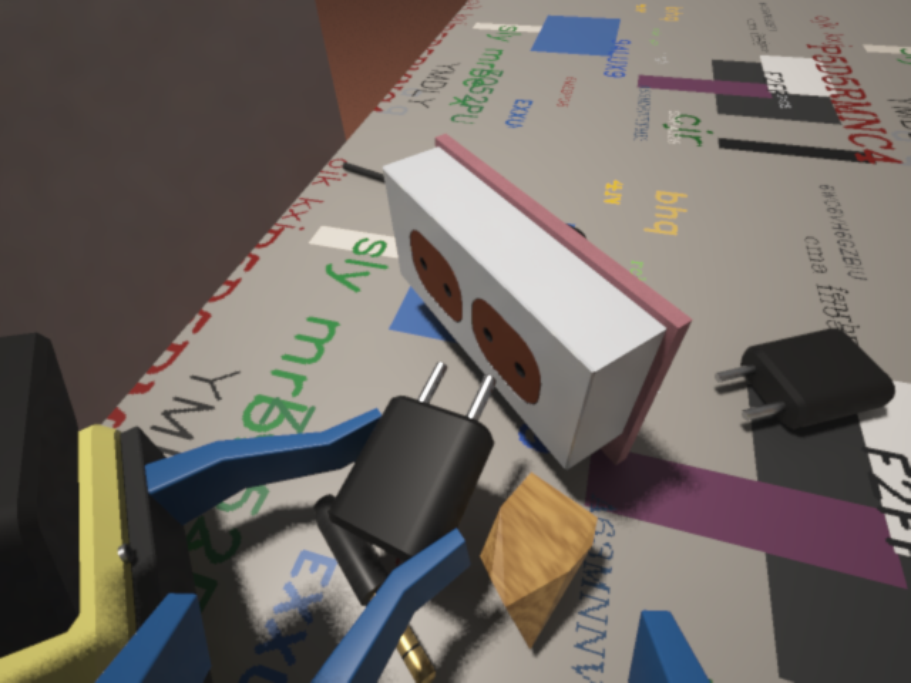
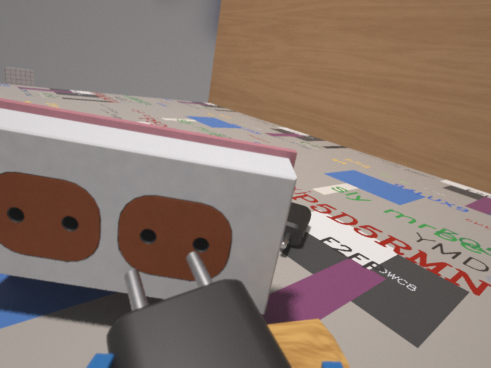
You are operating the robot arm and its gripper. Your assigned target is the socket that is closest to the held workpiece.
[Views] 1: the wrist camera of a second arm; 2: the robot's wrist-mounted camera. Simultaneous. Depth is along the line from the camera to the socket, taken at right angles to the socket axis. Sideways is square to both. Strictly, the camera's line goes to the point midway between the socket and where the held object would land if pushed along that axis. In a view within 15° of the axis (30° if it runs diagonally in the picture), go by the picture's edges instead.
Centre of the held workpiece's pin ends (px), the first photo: [466, 371]
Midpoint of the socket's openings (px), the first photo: [503, 351]
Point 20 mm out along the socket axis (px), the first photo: [454, 377]
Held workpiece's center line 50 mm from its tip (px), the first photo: [394, 512]
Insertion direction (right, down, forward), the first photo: [0.84, -0.43, 0.33]
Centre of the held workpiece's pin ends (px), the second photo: [163, 264]
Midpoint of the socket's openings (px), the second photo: [174, 240]
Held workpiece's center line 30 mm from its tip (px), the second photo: [195, 352]
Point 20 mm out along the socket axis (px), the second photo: [159, 273]
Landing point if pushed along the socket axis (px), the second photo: [174, 240]
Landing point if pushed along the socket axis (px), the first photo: [503, 351]
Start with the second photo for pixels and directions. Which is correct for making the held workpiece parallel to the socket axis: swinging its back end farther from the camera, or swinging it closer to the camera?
Closer
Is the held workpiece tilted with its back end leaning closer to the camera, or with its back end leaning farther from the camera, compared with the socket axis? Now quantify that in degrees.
Farther, 3°
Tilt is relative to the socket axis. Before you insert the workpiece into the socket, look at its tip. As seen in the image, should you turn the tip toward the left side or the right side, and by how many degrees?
The right side, 33 degrees
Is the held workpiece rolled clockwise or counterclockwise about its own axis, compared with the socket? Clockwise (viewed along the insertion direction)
Counterclockwise
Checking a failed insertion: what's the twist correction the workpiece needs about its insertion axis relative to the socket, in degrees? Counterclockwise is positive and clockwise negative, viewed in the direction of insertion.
-9°
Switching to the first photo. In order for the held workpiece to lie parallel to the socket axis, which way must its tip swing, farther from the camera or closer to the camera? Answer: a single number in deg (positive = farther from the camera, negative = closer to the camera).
-7
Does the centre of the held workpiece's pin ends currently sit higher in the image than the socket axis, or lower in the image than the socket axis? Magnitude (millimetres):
Higher, 0.2 mm
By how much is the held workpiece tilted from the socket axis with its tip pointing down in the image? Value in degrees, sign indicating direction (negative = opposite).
-32
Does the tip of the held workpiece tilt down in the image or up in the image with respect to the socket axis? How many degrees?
Up, 32°
